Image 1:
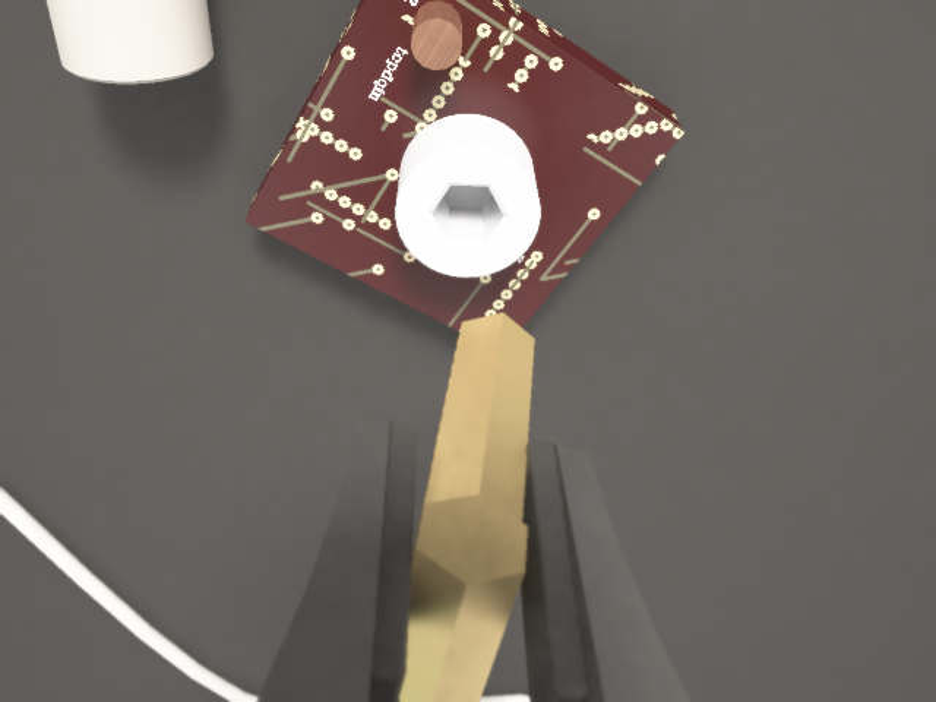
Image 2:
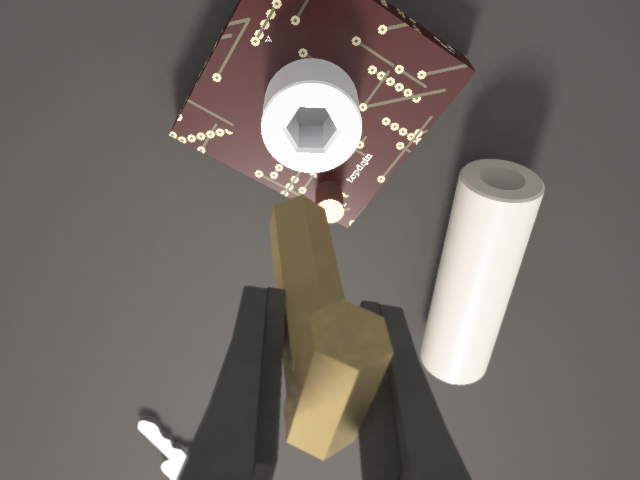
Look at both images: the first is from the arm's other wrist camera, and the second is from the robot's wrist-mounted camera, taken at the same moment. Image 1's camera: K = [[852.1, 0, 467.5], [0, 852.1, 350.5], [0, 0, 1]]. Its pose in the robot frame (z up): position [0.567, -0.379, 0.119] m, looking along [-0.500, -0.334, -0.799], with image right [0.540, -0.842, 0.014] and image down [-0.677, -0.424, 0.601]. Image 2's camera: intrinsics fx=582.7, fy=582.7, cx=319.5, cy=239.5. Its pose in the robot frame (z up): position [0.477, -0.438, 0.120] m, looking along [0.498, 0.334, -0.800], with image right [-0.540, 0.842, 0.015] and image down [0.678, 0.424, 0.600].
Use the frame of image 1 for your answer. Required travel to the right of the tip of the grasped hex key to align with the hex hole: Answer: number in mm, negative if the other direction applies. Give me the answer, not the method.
-2.5

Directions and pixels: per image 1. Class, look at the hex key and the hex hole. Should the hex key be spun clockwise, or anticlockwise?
clockwise

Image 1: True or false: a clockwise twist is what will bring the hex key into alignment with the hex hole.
True

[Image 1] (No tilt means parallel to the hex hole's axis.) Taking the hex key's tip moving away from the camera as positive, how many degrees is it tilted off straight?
5°

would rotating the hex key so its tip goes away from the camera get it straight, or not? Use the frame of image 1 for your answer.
no

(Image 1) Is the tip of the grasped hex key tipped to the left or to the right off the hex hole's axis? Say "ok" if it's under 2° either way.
right

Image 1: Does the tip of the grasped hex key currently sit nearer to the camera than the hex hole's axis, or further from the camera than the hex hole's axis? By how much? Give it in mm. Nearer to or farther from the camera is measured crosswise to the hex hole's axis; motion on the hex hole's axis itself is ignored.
0.0 mm
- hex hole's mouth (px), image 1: [468, 217]
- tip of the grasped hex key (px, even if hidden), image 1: [494, 345]
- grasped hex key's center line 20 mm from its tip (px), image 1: [477, 462]
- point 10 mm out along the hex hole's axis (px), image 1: [469, 254]
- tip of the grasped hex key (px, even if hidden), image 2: [296, 216]
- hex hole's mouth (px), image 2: [311, 129]
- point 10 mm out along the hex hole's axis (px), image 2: [311, 154]
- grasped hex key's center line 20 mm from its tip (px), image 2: [311, 310]
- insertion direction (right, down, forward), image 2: [-0.02, -0.60, 0.80]
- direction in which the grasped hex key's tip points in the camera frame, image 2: [-0.13, -0.65, 0.75]
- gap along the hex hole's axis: 29.9 mm
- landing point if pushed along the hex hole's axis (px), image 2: [299, 130]
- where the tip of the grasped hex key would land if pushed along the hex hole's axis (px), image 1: [485, 216]
